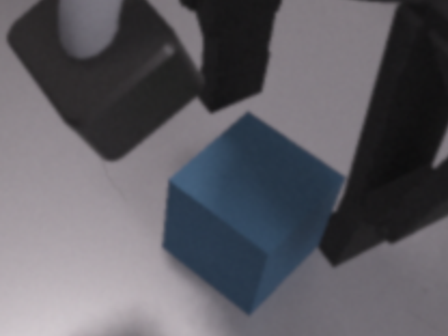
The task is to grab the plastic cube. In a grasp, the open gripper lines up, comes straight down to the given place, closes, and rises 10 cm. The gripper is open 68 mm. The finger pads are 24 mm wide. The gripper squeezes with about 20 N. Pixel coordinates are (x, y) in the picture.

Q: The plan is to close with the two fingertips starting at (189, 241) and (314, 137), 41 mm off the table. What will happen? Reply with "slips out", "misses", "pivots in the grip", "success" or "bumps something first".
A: success
